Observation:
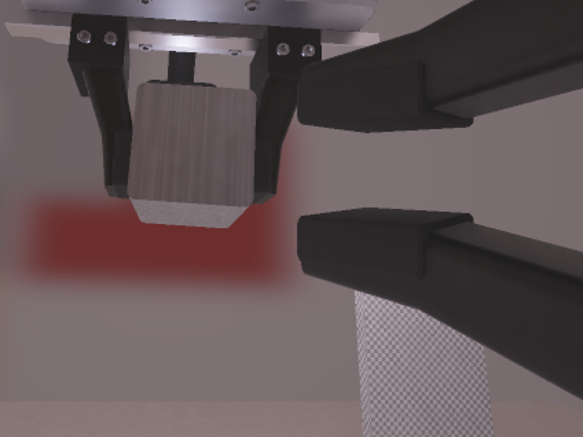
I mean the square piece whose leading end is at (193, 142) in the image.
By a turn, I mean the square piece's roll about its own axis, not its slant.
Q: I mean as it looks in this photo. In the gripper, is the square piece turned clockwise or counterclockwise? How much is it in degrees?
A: Clockwise, 1.6°
